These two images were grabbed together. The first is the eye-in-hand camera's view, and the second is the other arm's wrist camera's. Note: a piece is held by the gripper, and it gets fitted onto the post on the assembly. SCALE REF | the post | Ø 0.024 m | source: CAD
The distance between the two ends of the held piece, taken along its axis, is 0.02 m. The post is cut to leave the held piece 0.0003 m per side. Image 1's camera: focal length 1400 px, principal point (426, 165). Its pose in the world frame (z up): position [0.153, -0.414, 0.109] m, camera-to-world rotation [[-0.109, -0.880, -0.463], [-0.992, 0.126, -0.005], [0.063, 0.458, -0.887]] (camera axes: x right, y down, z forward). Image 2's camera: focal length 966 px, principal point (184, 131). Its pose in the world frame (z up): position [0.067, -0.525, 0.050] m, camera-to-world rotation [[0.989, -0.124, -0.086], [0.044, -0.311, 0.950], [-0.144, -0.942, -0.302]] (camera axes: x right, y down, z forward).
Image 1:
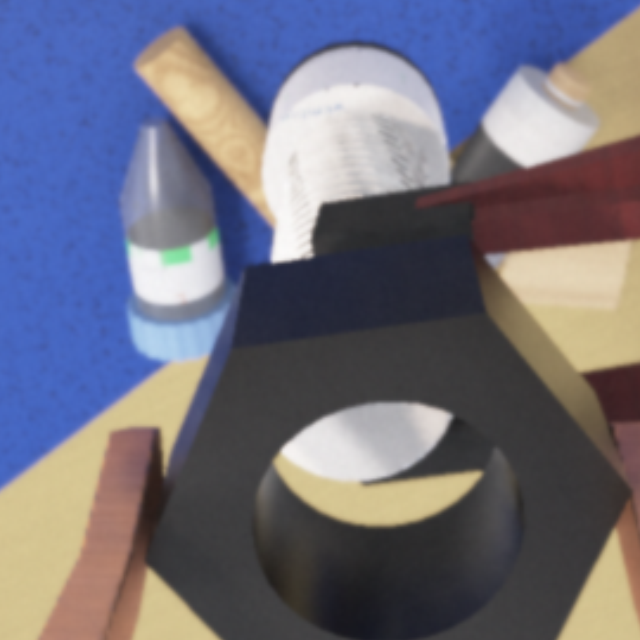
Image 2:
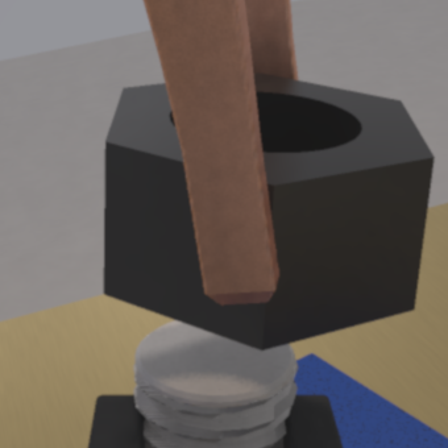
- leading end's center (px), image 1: (382, 421)
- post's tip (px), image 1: (356, 396)
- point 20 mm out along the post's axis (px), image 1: (356, 491)
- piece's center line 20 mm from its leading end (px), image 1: (389, 523)
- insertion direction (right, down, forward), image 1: [-0.05, -0.33, 0.94]
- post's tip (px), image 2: (215, 352)
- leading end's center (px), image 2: (255, 263)
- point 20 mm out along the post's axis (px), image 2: (216, 223)
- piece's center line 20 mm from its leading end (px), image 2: (265, 122)
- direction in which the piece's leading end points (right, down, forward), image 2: [-0.04, 0.94, 0.33]
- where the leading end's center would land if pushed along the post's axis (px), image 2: (252, 366)
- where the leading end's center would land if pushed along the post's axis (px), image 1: (380, 352)
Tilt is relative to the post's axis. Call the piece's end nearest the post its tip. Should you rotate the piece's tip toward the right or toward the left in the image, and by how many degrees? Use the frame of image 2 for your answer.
Toward the right, 2°
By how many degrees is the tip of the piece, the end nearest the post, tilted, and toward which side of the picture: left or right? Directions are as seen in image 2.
2° to the left
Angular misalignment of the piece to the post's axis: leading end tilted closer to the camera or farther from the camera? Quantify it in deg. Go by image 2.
farther, 1°
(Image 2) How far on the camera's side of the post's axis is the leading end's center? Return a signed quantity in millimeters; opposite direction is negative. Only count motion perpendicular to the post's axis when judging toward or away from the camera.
3.4
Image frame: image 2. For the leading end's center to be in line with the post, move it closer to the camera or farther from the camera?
farther
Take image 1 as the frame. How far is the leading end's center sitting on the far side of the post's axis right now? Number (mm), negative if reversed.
-5.7
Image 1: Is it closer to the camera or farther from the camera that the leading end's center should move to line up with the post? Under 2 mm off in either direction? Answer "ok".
farther
